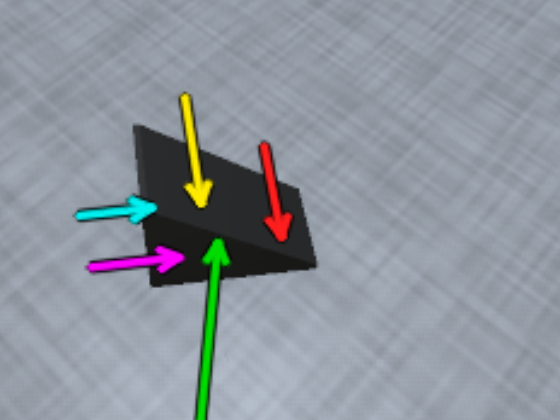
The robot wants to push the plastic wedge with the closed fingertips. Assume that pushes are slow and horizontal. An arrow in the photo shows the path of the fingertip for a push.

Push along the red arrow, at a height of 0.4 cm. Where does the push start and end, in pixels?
From [264, 146] to [281, 237]

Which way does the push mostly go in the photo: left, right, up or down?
down

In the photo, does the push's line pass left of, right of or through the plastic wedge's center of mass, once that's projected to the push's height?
Right of it

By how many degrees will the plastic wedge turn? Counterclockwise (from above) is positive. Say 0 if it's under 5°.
-42
